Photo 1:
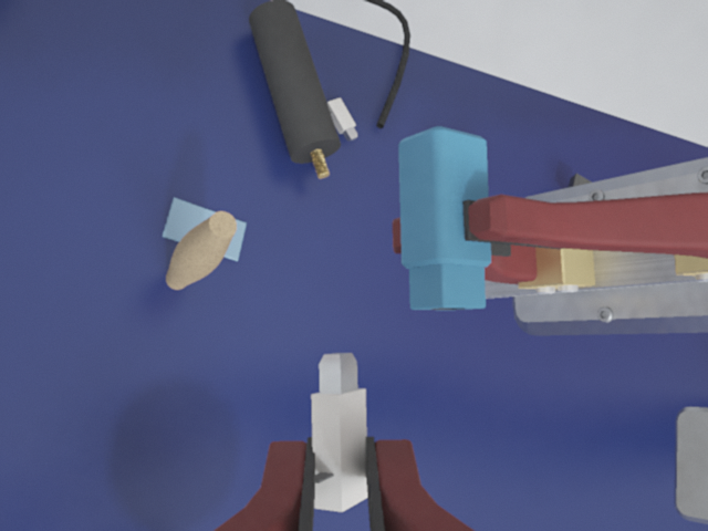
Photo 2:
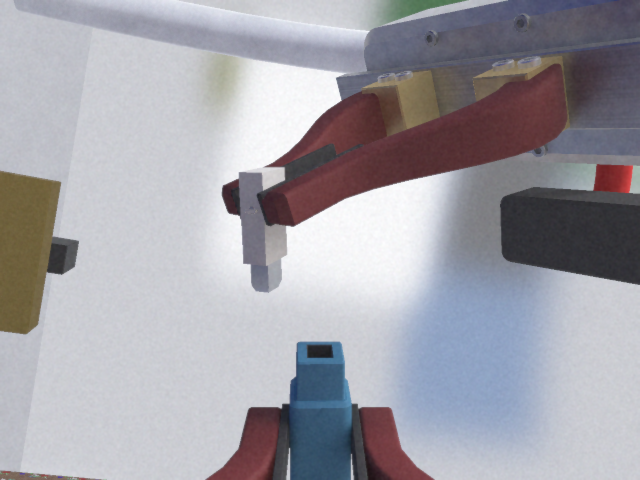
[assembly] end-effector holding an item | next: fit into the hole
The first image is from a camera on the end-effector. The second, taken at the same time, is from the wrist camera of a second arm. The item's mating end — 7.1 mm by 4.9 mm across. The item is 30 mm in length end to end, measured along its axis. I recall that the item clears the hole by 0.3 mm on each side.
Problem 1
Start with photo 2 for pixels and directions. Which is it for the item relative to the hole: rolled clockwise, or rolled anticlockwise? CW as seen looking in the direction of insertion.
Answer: clockwise
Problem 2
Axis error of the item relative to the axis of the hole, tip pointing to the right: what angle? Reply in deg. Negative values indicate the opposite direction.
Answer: 1
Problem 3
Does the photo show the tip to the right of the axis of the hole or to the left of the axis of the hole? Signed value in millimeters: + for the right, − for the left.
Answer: -12.2
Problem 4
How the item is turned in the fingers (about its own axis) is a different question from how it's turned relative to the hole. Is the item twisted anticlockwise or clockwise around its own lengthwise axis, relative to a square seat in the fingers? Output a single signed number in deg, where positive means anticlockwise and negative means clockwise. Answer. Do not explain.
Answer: 29
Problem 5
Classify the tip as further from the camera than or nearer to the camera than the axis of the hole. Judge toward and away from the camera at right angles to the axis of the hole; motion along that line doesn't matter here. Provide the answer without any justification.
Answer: further
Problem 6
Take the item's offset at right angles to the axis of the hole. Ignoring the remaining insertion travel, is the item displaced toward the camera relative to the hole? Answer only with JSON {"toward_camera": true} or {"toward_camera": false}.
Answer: {"toward_camera": false}
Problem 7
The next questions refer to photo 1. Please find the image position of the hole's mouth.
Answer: (448, 308)
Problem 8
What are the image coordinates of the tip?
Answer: (338, 353)
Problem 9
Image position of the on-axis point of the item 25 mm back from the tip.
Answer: (341, 478)
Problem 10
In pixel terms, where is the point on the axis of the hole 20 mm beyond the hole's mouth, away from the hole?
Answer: (451, 406)
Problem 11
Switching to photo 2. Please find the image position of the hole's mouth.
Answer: (319, 351)
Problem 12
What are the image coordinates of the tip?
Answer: (267, 289)
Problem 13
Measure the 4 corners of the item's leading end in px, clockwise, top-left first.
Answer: (255, 291), (265, 285), (278, 286), (268, 292)
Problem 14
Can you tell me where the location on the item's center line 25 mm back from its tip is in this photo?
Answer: (262, 189)
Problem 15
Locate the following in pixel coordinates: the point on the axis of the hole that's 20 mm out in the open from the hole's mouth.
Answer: (319, 262)
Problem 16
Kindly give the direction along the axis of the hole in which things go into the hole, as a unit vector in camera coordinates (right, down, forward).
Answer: [0.00, 0.98, 0.19]
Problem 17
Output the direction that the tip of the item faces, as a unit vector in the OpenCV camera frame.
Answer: [0.02, 0.98, 0.22]
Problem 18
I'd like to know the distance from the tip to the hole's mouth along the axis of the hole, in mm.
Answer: 8.9 mm
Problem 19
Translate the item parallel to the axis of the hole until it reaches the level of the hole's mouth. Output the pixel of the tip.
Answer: (267, 322)
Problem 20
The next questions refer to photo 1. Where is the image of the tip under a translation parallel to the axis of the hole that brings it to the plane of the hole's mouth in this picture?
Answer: (337, 310)
